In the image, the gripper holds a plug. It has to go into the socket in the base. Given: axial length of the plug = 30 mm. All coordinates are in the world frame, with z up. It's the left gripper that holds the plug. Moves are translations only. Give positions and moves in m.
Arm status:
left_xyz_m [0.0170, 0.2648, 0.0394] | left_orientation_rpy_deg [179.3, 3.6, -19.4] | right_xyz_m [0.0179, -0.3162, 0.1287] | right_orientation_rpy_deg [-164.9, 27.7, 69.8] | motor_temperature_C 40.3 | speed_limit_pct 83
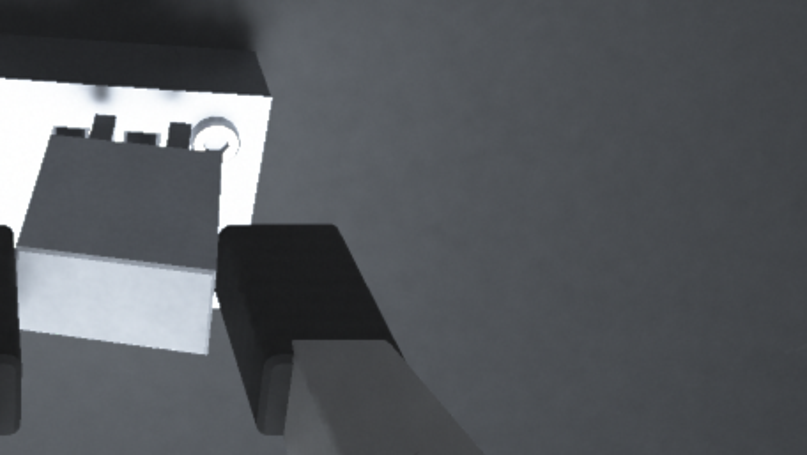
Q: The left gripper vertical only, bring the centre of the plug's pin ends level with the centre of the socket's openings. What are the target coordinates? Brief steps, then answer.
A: Now at [0.0170, 0.2648, 0.0394]
Move by [0.0000, 0.0000, -0.0035]
x: 0.0170 + 0.0000 = 0.0170
y: 0.2648 + 0.0000 = 0.2648
z: 0.0394 - 0.0035 = 0.0359
So: [0.0170, 0.2648, 0.0359]

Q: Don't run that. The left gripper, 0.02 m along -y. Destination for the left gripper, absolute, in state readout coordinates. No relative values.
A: [0.0170, 0.2448, 0.0394]
